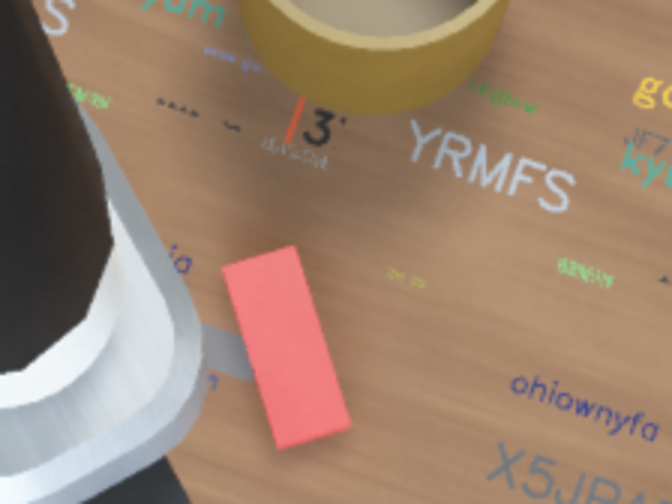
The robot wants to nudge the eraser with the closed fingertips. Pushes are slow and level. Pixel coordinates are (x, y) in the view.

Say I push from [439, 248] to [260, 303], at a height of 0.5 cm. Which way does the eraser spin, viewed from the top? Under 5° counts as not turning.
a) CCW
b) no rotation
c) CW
a
